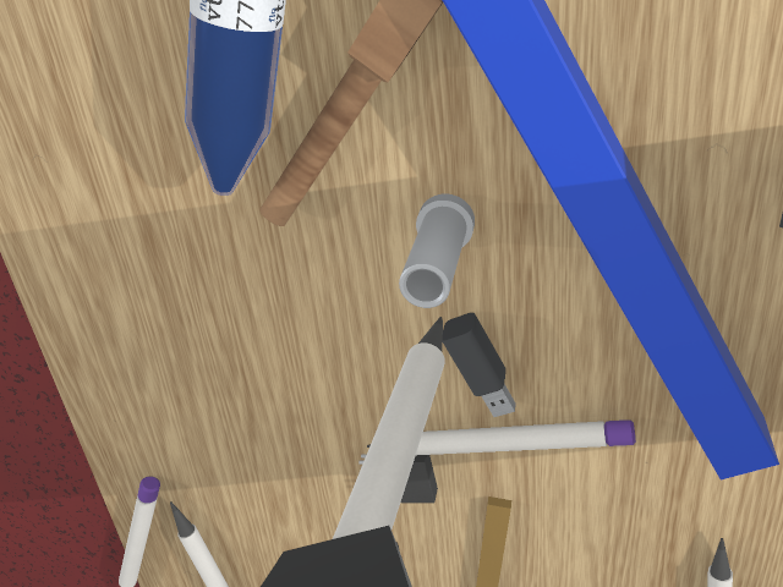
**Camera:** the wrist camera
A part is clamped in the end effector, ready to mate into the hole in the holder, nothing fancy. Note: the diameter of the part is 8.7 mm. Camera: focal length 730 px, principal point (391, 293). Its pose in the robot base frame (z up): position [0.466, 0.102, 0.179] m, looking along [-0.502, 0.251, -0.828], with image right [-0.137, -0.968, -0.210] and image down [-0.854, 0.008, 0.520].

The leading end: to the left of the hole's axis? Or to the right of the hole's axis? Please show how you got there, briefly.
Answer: Leading end at (440, 318), hole at (424, 287)
Gap along the axis ≈ 15.1 mm
Pushed straight in, it lands at (449, 287)
Its miss has a component of 24.4 px to the right
Scale that way ≈ 3.75 px/mm
Offset = 24.4 / 3.75 = 6.5 mm
Answer: Right
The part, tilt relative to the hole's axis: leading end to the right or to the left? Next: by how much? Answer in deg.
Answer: 2° right
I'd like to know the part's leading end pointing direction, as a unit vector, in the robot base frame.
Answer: [-0.06, -0.02, -1.00]
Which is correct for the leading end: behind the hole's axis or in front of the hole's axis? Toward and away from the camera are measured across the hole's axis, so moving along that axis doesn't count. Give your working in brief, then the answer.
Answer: Leading end at (440, 318), hole at (424, 287)
Gap along the axis ≈ 15.1 mm
Pushed straight in, it lands at (449, 287)
Its miss has a component of 7.3 px toward the viewer
Scale that way ≈ 3.16 px/mm
Offset = 7.3 / 3.16 = 2.3 mm
Answer: In front
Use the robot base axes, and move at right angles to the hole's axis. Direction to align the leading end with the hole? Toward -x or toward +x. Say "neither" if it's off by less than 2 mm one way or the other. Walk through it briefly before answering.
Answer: Move to the right ≈ -6.5 mm, along [-0.35, -0.94, 0.00]
Move away from the viewer ≈ 2.3 mm, along [-0.94, 0.35, 0.00]
x: -6.5 × -0.35 + 2.3 × -0.94 = 0.1 mm
Answer: neither
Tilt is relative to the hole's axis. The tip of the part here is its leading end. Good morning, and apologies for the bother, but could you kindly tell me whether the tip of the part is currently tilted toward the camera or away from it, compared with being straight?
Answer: Away
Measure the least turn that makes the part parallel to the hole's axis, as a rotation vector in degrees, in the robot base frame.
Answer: [1, -4, 0]
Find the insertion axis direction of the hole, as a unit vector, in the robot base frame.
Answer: [0.00, 0.00, -1.00]
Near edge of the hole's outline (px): (428, 271)
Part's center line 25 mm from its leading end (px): (420, 374)
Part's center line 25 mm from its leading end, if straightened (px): (423, 380)
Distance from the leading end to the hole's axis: 6.9 mm
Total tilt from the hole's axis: 4°
